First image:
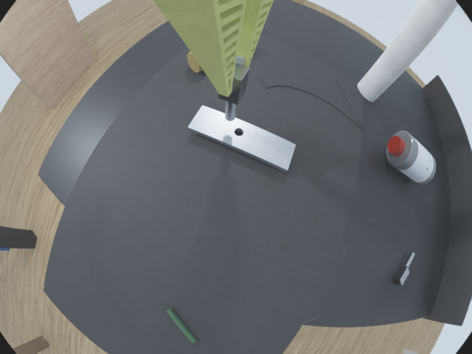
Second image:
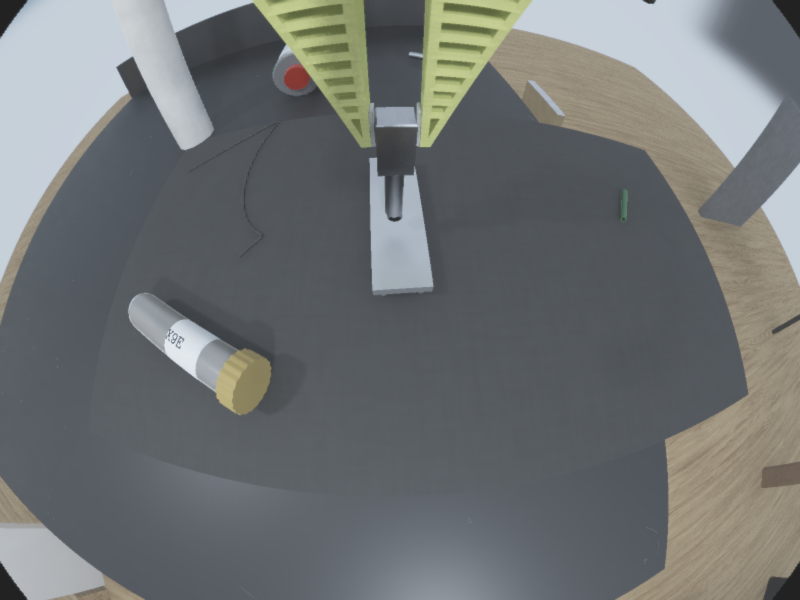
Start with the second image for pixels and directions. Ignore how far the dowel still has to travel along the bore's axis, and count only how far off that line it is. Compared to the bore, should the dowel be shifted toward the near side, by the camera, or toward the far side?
Toward the far side, 12 mm.

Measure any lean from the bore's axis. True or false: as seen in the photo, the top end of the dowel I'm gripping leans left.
False
